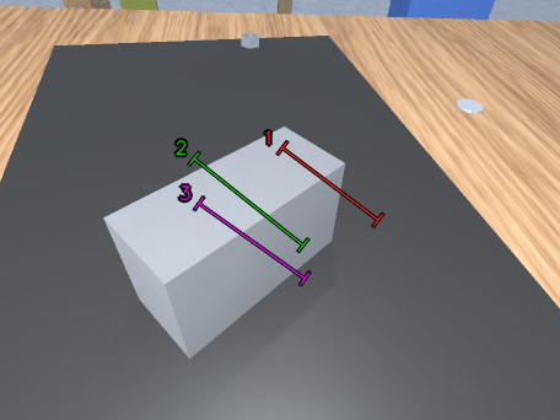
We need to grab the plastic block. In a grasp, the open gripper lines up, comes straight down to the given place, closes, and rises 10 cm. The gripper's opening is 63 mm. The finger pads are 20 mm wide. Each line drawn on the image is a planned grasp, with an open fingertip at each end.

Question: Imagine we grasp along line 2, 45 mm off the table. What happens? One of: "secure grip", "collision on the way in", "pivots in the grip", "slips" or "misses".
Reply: secure grip
